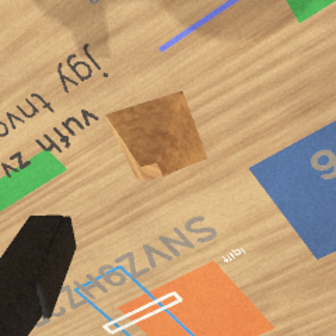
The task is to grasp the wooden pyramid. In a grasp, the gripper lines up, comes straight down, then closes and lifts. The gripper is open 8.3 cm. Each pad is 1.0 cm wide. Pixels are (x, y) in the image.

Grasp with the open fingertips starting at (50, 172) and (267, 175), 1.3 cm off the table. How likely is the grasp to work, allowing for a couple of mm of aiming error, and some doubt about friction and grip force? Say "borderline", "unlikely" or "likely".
borderline
